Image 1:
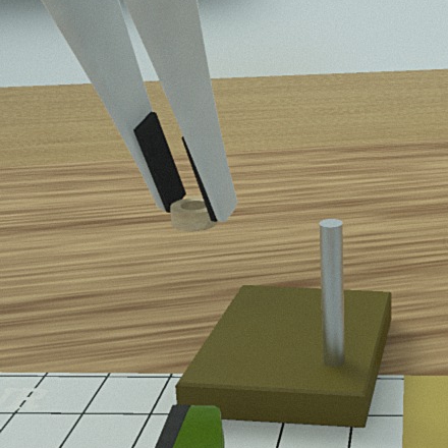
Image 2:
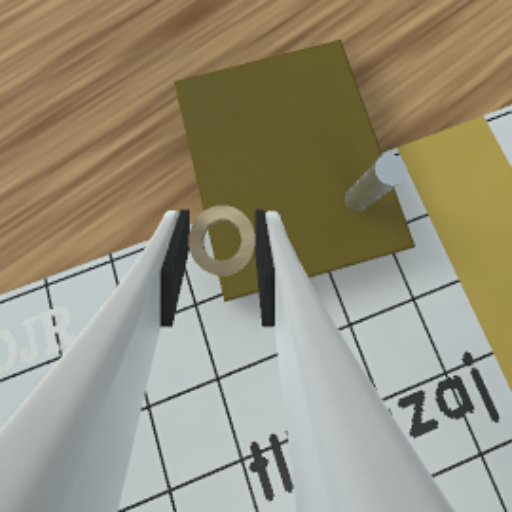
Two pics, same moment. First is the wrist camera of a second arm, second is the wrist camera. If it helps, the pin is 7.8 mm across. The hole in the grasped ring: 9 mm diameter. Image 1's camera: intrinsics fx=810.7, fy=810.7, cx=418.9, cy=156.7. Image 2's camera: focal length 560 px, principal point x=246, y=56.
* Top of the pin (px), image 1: x=330, y=223
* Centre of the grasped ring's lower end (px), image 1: x=195, y=223
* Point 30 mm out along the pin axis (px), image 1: x=329, y=136
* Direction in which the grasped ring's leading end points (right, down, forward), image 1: [-0.03, 0.96, 0.29]
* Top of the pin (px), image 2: x=390, y=169
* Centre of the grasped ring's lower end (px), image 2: x=222, y=241
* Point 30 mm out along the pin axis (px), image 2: x=423, y=140
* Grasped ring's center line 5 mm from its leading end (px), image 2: x=222, y=240
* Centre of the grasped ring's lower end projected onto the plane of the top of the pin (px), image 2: x=222, y=241
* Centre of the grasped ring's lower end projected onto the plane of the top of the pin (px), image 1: x=195, y=224
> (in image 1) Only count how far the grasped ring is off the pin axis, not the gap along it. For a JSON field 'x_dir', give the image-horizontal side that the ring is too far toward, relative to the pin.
left
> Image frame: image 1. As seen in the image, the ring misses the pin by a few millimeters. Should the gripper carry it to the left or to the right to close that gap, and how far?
To the right, 44.4 mm
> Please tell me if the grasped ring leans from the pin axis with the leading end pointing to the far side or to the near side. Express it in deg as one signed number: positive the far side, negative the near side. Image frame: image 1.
+0.3
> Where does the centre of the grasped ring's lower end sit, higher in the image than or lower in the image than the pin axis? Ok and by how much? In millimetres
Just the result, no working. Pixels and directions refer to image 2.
Lower, 17.1 mm
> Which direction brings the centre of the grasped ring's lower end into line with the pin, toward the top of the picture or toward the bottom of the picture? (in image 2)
Up
